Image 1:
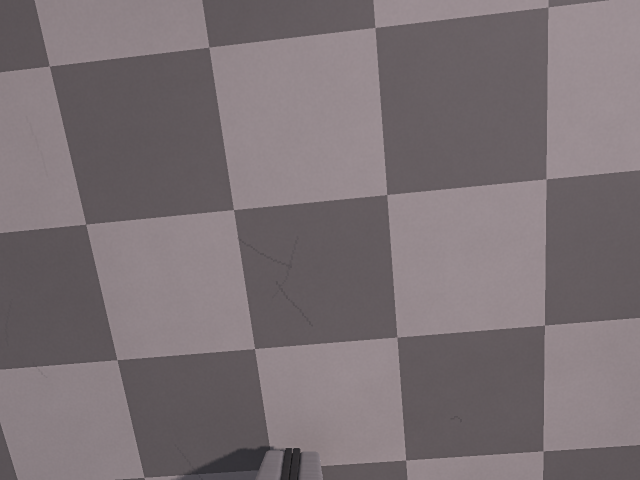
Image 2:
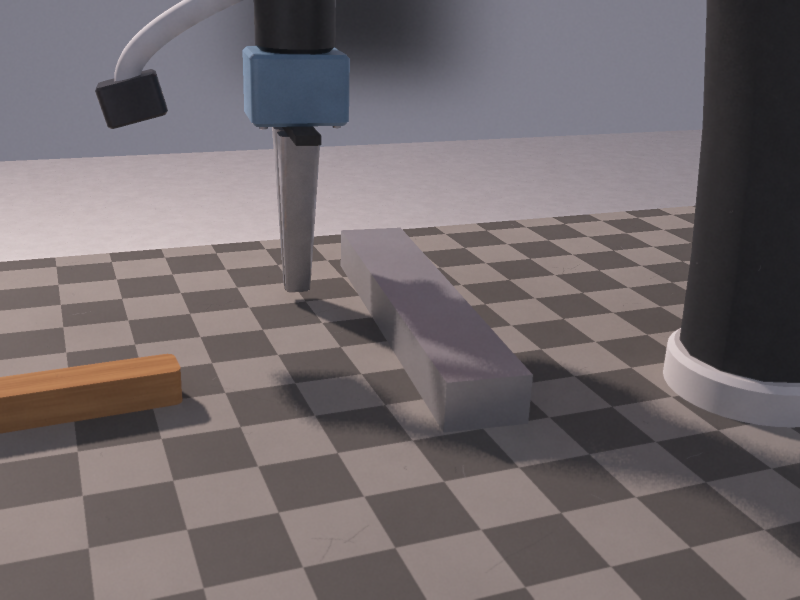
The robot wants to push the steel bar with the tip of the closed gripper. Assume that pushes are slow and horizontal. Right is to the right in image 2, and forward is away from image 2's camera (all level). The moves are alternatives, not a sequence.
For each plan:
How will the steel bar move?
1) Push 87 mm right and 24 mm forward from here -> It slides, and turns clockwise by about 25° (seen from above).
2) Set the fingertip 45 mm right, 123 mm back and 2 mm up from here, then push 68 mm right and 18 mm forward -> It slides, and turns counterclockwise by about 20° (seen from above).
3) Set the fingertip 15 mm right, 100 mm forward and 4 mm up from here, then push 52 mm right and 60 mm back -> It slides, and turns clockwise by about 5° (seen from above).
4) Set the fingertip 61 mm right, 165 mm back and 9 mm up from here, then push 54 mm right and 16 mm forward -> It slides, and turns counterclockwise by about 15° (seen from above).
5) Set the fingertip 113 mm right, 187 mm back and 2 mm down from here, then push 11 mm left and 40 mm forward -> It slides along with almost no turn.
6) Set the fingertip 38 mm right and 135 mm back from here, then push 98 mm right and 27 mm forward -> It slides, and turns counterclockwise by about 30° (seen from above).
